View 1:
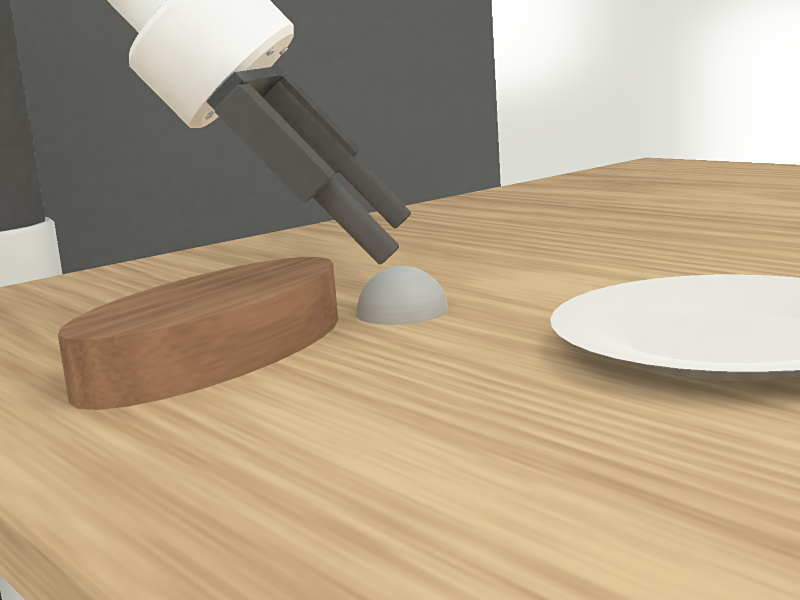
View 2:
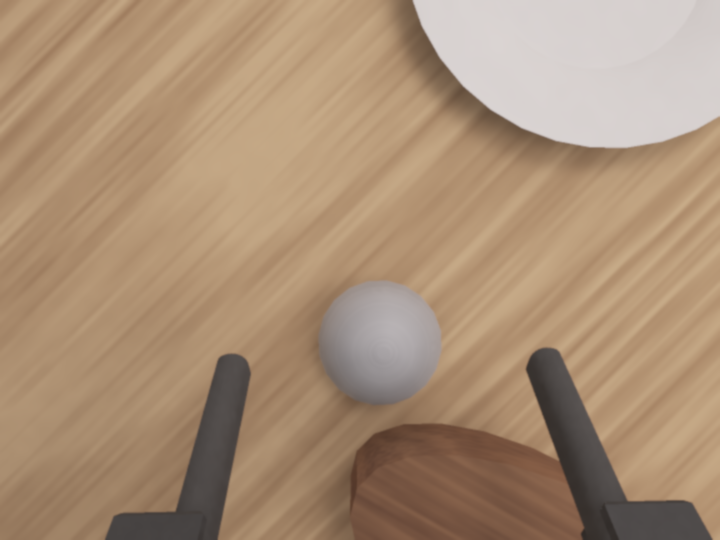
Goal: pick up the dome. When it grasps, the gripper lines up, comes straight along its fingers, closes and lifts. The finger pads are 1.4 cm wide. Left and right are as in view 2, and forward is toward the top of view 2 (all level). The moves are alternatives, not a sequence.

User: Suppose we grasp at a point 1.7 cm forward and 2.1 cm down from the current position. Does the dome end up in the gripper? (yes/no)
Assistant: no

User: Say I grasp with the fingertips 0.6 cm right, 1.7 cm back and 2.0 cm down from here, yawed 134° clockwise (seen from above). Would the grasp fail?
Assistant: Yes.

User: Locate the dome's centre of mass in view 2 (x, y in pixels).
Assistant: (380, 345)
